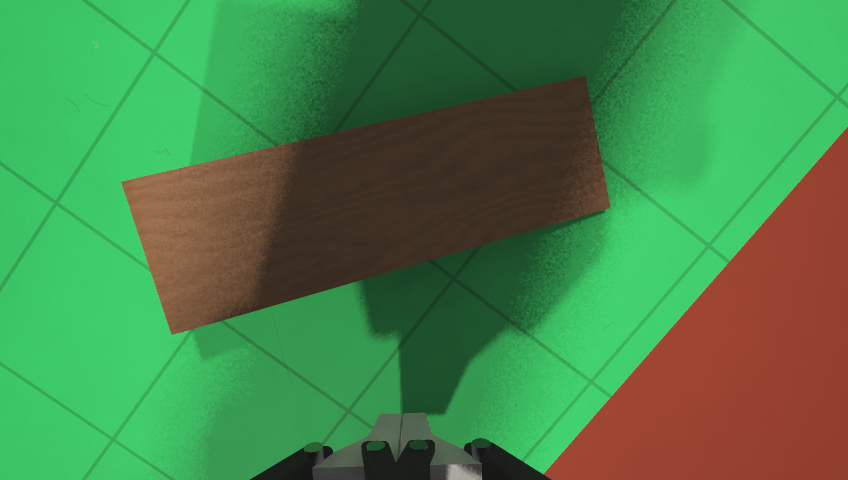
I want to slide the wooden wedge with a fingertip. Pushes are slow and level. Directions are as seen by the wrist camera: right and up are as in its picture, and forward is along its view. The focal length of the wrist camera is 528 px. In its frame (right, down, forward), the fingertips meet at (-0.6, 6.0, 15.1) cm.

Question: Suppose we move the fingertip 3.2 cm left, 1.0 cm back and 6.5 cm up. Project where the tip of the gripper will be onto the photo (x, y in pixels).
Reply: (283, 223)

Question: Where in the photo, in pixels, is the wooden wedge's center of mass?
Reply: (336, 208)

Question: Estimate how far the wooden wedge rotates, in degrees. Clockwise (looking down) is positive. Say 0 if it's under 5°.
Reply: 17

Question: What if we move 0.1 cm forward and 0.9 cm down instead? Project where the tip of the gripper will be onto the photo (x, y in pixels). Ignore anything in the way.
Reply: (404, 479)
